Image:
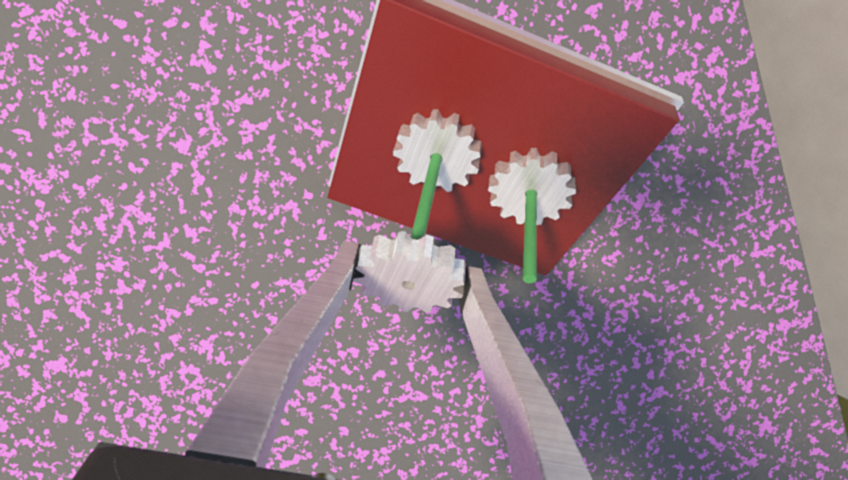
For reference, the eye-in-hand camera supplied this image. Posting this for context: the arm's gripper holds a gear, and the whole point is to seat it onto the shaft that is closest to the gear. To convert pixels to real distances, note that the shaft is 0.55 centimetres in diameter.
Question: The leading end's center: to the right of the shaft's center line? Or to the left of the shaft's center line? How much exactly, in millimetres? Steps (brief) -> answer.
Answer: Leading end at (411, 265), shaft at (417, 239)
Gap along the axis ≈ 14.2 mm
Pushed straight on, it lands at (417, 239)
Its miss has a component of 0.3 px to the right
Scale that way ≈ 2.46 px/mm
Offset = 0.3 / 2.46 = 0.1 mm
So: 0.1 mm right
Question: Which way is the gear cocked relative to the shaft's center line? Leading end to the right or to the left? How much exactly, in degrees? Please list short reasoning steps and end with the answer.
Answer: Leading end at (411, 265)
10 mm back along its center line: (408, 287)
If it were straight, that would be at (406, 284)
The difference has a component of 1.9 px to the right
At about 2.67 px/mm, that's 1.9 / 2.67 = 0.7 mm
Its rear end leans asin(0.7 / 10) = 4° that way, so its leading end points to the left
So: 4° left
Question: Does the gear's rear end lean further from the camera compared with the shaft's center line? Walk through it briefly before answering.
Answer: If it were straight, the gear would be seen about 50° from end-on
It's seen about 57° from end-on
Its rear end leans 57 - 50 = 7° further from the camera, so its leading end points nearer to the camera
So: Yes
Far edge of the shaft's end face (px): (416, 243)
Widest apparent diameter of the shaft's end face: 14 px
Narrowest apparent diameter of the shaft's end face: 9 px
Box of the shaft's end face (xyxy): [410, 234, 423, 243]
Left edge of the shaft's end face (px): (410, 237)
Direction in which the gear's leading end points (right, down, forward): [0.11, -0.80, 0.59]
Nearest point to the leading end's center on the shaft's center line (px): (411, 265)
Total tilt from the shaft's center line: 8°
